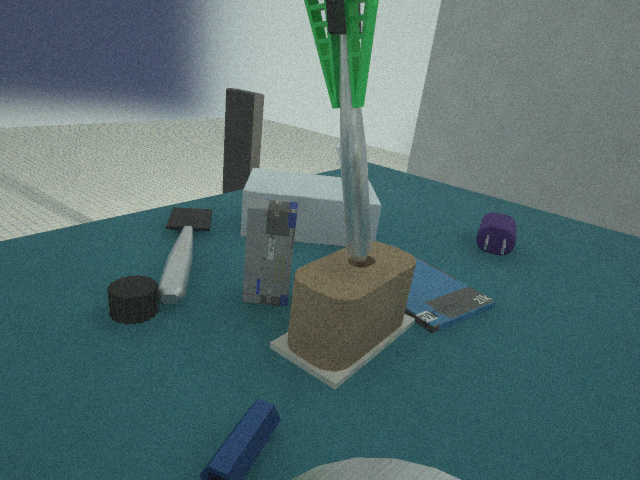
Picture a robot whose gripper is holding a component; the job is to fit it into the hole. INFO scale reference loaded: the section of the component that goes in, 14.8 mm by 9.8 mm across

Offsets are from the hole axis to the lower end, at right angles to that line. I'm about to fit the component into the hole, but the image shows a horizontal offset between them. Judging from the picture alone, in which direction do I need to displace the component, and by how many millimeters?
Right, 1.1 mm.
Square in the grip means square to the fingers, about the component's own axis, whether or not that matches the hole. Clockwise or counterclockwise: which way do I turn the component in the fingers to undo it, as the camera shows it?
clockwise
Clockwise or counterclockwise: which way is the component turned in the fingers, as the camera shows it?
counterclockwise
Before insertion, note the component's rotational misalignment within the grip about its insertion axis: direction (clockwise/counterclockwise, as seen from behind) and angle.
Counterclockwise, 14°
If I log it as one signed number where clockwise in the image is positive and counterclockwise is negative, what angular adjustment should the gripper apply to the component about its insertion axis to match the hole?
14°
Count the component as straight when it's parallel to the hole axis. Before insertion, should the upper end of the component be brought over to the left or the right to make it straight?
right
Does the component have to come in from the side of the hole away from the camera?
No
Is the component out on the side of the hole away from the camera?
No
